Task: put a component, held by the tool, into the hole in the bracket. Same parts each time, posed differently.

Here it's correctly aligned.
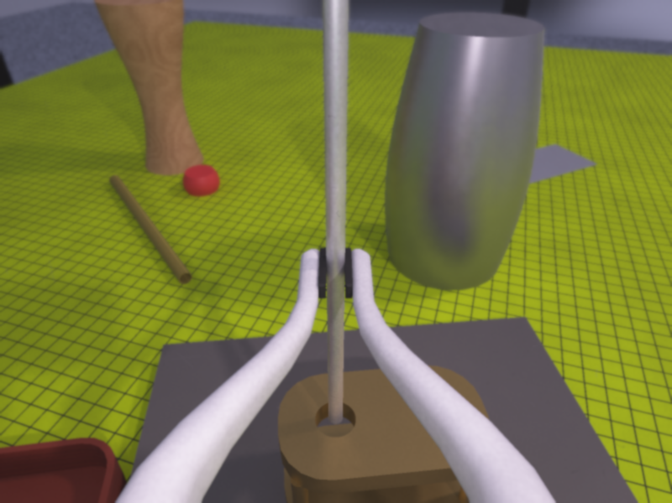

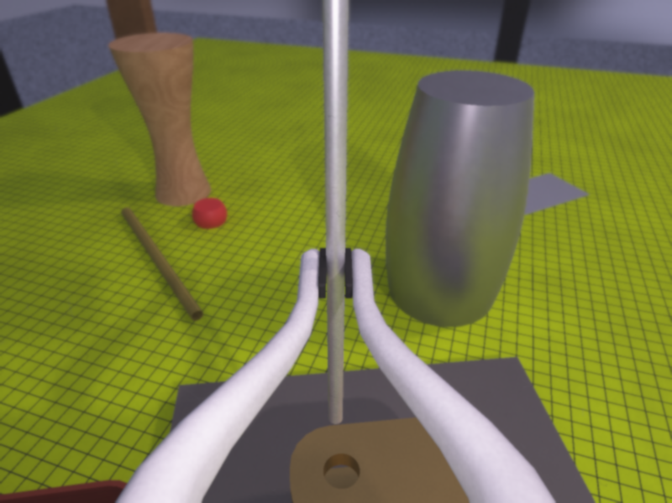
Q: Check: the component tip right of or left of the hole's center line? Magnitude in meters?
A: 0.002 m left
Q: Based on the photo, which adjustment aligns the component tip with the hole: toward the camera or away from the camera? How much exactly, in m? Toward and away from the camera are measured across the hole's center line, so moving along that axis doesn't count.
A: 0.001 m toward
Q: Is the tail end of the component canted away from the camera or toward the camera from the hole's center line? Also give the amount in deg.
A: 0.0 degrees
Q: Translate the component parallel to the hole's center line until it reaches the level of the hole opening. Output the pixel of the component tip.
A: (335, 468)
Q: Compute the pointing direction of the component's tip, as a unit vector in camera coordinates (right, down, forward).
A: [0.00, 0.81, 0.58]

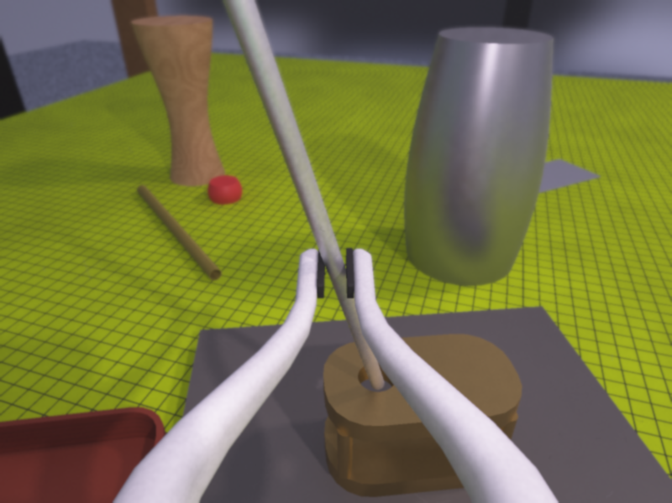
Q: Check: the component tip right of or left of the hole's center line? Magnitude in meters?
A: 0.000 m
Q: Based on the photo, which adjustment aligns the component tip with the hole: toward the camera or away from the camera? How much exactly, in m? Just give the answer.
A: 0.004 m away
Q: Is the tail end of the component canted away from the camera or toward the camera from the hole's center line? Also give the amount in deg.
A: 16.8 degrees toward
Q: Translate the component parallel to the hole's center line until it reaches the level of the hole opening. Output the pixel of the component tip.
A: (377, 385)
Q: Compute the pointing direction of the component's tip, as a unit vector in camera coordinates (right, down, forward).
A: [0.23, 0.66, 0.72]
